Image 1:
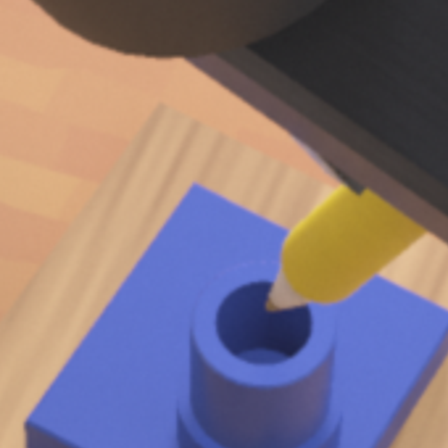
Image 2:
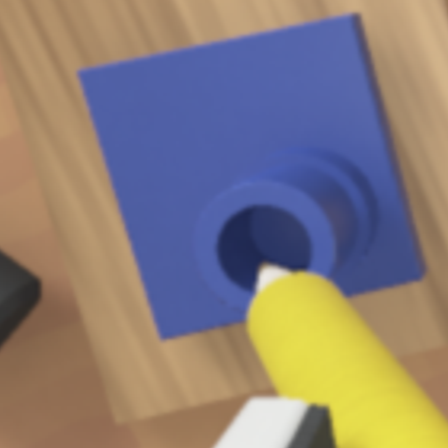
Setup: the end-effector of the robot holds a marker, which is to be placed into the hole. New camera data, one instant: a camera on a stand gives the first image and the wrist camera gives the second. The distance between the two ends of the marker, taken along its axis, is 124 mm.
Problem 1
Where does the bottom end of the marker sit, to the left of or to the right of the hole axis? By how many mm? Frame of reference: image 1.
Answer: right, 1 mm

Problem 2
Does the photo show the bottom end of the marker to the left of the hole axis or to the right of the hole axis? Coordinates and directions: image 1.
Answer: right

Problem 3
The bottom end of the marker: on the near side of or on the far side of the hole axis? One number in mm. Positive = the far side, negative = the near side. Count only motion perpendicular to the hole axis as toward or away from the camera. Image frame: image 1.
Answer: -2

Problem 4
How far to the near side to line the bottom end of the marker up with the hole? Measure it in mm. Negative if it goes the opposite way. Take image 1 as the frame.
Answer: -2

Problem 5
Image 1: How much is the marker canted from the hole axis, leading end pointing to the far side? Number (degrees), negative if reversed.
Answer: 16.2

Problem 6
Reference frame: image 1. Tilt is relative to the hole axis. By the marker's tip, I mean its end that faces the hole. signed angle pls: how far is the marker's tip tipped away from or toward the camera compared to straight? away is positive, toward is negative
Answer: +16.2°

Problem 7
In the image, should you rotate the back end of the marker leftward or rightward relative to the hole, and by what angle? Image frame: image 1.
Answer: Leftward, 14.7°

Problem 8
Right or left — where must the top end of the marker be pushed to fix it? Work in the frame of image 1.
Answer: It must be pushed to the left.
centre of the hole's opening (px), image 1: [264, 322]
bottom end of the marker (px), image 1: [269, 307]
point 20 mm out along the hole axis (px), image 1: [267, 255]
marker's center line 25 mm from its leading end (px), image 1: [315, 267]
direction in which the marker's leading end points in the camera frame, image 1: [-0.30, 0.31, 0.90]
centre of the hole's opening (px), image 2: [264, 249]
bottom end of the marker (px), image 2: [264, 267]
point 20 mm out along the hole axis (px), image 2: [230, 277]
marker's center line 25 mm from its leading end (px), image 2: [292, 310]
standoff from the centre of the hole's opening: 9 mm
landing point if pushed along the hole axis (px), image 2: [277, 256]
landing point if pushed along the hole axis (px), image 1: [268, 335]
